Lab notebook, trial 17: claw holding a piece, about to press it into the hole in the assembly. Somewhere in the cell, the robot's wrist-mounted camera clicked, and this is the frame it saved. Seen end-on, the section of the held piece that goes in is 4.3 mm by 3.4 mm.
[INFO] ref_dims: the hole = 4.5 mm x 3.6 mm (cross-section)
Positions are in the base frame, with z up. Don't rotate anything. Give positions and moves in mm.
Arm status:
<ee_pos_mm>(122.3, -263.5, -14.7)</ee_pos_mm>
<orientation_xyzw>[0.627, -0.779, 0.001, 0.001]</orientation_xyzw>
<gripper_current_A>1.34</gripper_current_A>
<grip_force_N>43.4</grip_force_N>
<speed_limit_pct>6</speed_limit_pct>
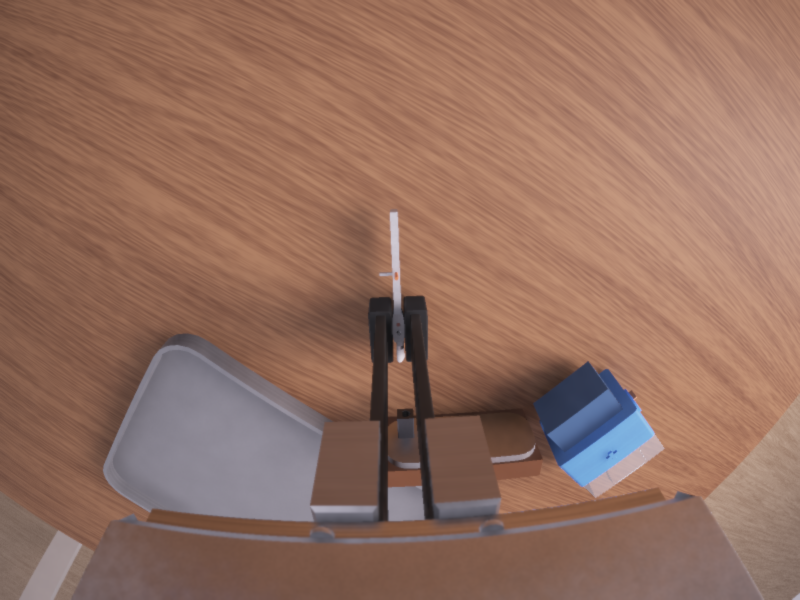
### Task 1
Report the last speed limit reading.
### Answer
6%
